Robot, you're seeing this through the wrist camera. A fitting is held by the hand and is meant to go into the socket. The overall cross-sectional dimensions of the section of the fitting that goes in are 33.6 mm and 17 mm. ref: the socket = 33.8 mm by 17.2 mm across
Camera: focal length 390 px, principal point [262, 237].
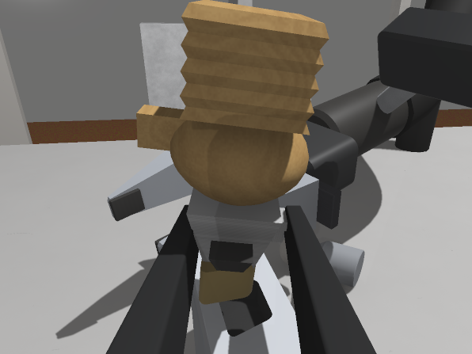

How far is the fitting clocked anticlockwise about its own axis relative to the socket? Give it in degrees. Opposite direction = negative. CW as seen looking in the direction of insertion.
-14
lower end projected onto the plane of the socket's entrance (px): [227, 302]
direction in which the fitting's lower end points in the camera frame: [-0.13, 0.84, 0.52]

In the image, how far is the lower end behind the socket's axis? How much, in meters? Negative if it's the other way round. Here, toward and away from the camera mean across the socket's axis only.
-0.0008
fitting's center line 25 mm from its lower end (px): [233, 212]
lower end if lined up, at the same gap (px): [242, 273]

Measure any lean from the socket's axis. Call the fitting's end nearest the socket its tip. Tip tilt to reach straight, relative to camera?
2° toward the camera.

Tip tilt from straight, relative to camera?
2° away from the camera.
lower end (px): [226, 275]
